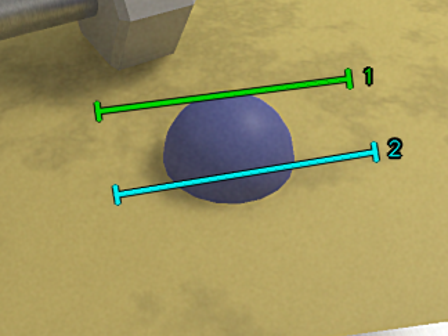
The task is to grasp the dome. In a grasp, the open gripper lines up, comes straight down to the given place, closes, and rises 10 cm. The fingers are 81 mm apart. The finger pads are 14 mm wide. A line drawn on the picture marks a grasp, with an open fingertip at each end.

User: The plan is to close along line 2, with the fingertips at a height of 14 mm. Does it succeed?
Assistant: No.
